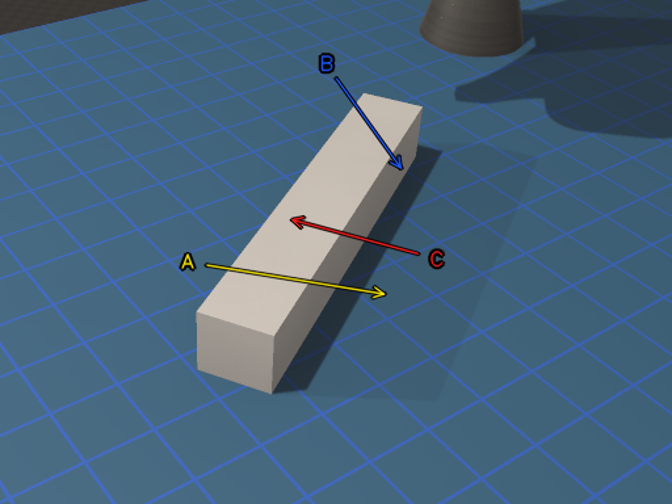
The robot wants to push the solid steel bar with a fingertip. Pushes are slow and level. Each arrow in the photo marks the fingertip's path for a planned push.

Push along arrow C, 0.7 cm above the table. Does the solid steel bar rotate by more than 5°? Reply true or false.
true
